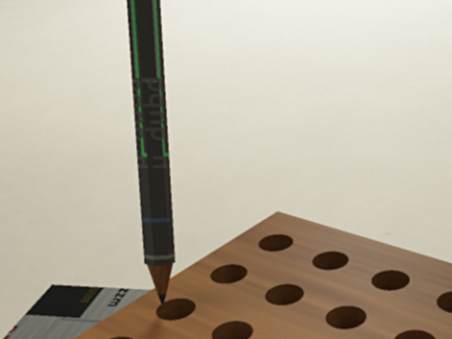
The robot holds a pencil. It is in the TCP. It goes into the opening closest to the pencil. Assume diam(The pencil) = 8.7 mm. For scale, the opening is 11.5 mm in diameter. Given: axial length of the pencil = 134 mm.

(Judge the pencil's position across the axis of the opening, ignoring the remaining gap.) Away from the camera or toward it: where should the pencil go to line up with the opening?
Toward it
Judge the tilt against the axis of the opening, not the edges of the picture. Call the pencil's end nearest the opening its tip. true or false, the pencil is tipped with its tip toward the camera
true
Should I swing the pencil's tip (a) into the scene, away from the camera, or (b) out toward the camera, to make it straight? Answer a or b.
a
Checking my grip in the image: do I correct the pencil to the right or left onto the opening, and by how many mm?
Right, 3.3 mm
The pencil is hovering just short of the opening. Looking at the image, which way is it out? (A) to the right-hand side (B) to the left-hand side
B
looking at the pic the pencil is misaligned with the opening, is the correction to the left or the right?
to the right
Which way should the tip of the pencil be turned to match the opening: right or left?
Right
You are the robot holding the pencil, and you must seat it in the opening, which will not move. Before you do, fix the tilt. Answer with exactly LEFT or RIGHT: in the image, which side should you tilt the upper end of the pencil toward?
LEFT
